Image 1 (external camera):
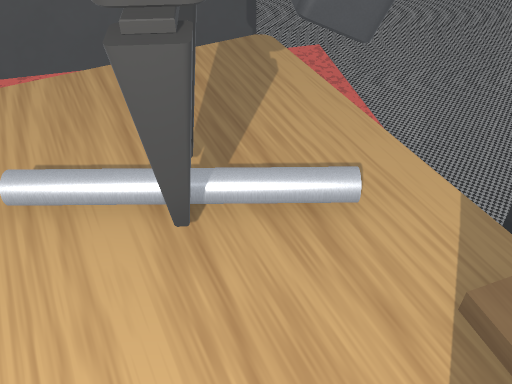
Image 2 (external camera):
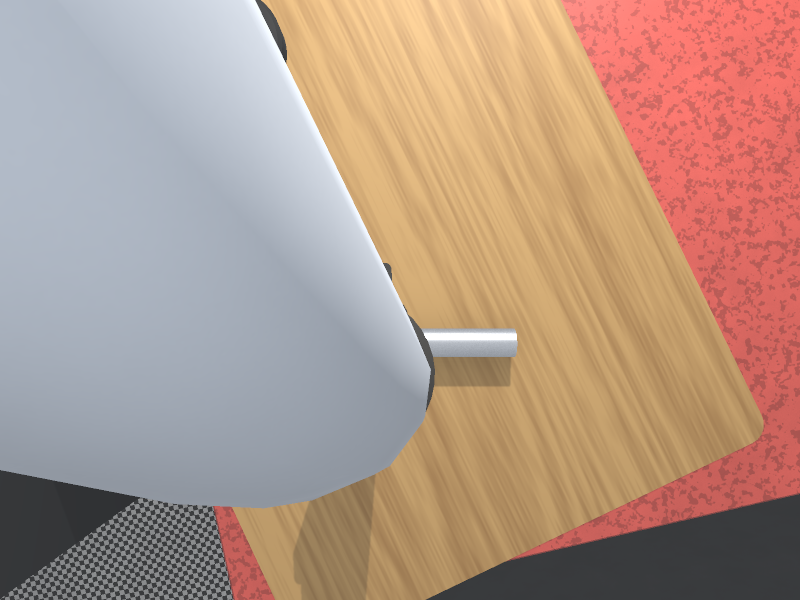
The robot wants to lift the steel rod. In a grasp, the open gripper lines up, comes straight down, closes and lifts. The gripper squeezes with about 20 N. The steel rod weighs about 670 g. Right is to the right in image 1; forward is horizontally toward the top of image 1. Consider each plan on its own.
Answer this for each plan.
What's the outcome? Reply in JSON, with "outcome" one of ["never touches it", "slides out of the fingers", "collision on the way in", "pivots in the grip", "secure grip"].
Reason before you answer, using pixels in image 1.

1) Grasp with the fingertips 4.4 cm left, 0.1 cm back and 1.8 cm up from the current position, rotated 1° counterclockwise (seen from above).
Open fingertips: (115, 137) and (100, 201)
Their height above the table: 2.7 cm
Way in: clear.
Between the pads: nothing. They close 0.5 cm short of it.
Answer: {"outcome": "never touches it"}

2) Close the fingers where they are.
Open fingertips: (186, 158) and (182, 223)
Their height above the table: 0.9 cm
Way in: clear.
The fingers overlap it by 1.3 cm from their tips.
Width at the pads: 2.2 cm
Once gripped, the pads press on it head-on.
Weight: about 670 g
Center of mass: (183, 186), 0.1 cm horizontally from the middle of where it's gripped
The pads can hold that.
Answer: {"outcome": "secure grip"}

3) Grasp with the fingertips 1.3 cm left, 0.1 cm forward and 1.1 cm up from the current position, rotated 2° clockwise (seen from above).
Open fingertips: (166, 145) and (156, 209)
Their height above the table: 2.0 cm
Way in: clear.
The fingers overlap it by 0.3 cm from their tips.
They meet a corner or a slope.
That's too steep for friction to hold.
Answer: {"outcome": "slides out of the fingers"}

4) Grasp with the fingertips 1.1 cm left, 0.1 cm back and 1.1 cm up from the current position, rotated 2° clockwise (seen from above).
Open fingertips: (170, 145) and (160, 210)
Their height above the table: 2.0 cm
Way in: clear.
The fingers overlap it by 0.2 cm from their tips.
They meet a corner or a slope.
That's too steep for friction to hold.
Answer: {"outcome": "slides out of the fingers"}

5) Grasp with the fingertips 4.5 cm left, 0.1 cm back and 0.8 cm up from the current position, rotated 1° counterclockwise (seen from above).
Open fingertips: (116, 149) and (101, 213)
Their height above the table: 1.8 cm
Way in: clear.
The fingers overlap it by 0.5 cm from their tips.
They meet a corner or a slope.
That's too steep for friction to hold.
Answer: {"outcome": "slides out of the fingers"}

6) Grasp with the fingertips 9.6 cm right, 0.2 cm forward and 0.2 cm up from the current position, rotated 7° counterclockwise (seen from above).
Open fingertips: (323, 154) and (354, 217)
Their height above the table: 1.1 cm
Way in: clear.
The fingers overlap it by 1.1 cm from their tips.
Width at the pads: 2.3 cm
Once gripped, the pads press on it about 10° from head-on.
Weight: about 670 g
Center of mass: (183, 186), 9.7 cm horizontally from the middle of where it's gripped
That's more twist than the pads can resist.
Answer: {"outcome": "pivots in the grip"}

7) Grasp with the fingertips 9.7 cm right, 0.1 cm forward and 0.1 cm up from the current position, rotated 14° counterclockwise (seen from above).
Open fingertips: (320, 158) and (361, 219)
Their height above the table: 1.0 cm
Way in: clear.
The fingers overlap it by 1.3 cm from their tips.
Width at the pads: 2.5 cm
Once gripped, the pads press on it about 15° from head-on.
Weight: about 670 g
Center of mass: (183, 186), 9.8 cm horizontally from the middle of where it's gripped
That's more twist than the pads can resist.
Answer: {"outcome": "pivots in the grip"}
